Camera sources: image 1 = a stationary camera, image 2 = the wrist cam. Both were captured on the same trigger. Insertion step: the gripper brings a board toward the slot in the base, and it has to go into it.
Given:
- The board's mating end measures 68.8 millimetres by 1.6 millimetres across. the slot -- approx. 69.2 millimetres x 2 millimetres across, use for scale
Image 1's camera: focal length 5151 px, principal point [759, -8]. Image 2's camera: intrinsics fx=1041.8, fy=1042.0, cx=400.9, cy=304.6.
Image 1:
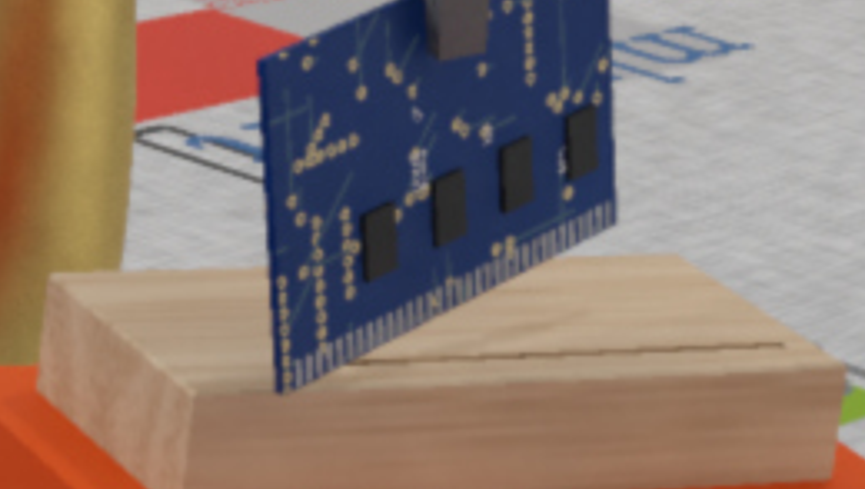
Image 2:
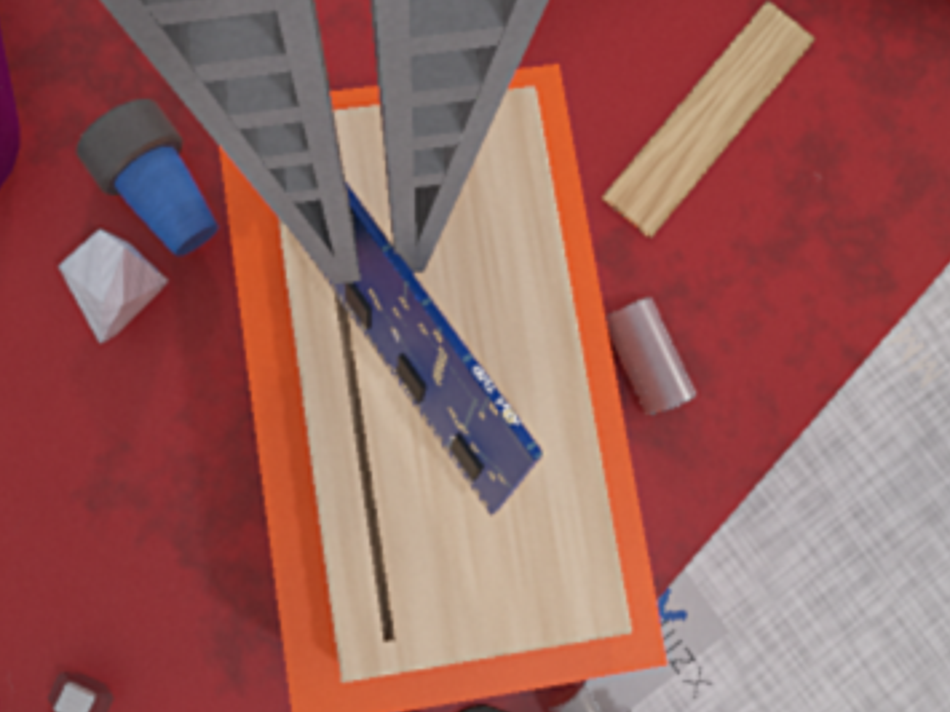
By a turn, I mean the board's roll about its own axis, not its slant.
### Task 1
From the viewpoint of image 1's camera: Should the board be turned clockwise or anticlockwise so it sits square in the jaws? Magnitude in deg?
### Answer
27° clockwise

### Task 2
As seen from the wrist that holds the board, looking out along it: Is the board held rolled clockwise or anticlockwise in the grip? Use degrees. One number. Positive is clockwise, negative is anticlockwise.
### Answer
-27
